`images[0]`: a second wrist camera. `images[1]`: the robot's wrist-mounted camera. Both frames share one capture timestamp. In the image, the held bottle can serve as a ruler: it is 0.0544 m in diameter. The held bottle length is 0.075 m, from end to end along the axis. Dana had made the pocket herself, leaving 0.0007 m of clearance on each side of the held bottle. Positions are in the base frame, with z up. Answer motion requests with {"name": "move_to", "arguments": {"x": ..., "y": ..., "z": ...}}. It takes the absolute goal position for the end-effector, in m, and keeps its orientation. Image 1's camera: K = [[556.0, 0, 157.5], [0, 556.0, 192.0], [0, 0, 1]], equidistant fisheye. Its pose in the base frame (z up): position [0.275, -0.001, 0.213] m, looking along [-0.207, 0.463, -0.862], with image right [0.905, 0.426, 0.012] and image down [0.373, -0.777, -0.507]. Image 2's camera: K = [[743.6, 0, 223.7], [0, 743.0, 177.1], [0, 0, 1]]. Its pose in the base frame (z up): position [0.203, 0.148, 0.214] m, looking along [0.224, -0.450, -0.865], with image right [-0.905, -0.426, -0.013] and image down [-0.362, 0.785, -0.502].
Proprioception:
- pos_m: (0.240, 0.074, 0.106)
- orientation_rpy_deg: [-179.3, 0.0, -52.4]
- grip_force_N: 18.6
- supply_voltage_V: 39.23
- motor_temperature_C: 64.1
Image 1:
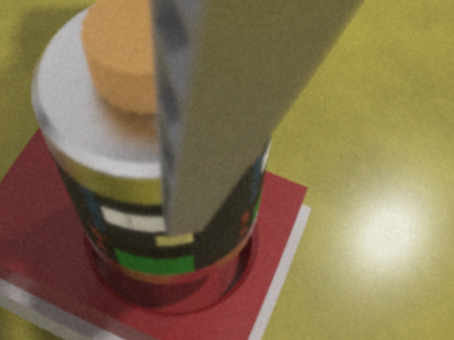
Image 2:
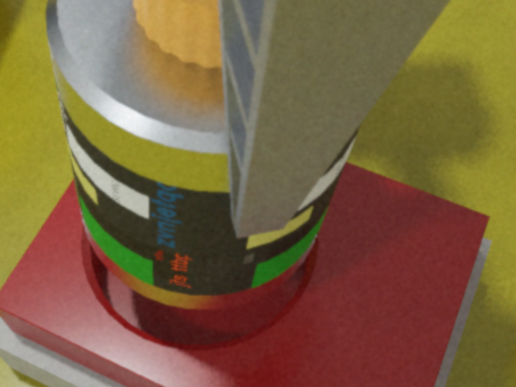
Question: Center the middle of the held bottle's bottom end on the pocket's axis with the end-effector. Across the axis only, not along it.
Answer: {"name": "move_to", "arguments": {"x": 0.241, "y": 0.074, "z": 0.106}}
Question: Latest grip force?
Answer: 18.6 N
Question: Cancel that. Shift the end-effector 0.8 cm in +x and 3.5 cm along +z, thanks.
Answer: {"name": "move_to", "arguments": {"x": 0.248, "y": 0.074, "z": 0.141}}
